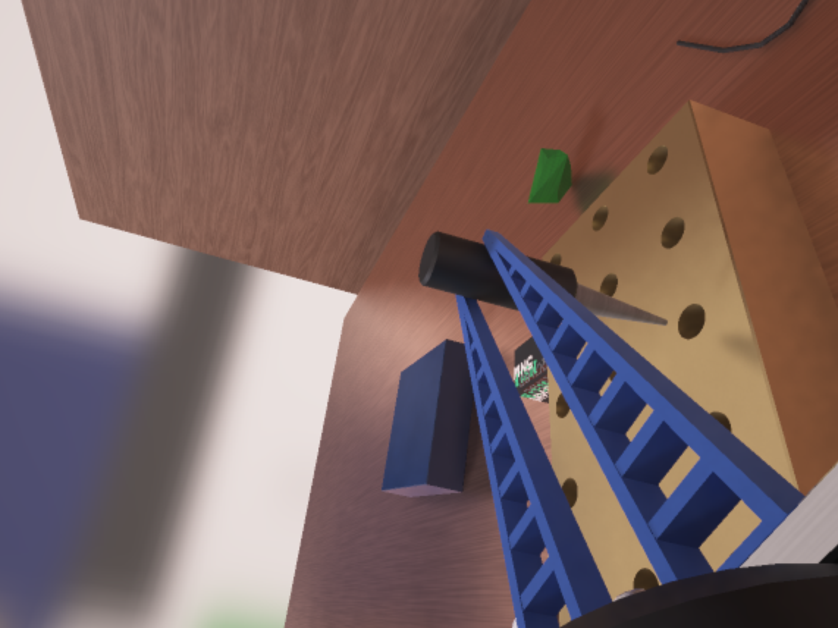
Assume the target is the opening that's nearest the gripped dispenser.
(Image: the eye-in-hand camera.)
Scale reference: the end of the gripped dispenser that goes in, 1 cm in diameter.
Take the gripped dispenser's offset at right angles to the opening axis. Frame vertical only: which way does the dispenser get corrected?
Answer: Toward the top

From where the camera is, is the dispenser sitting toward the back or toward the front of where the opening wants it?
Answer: front

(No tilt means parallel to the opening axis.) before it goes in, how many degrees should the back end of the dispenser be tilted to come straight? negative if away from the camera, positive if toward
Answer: +2°
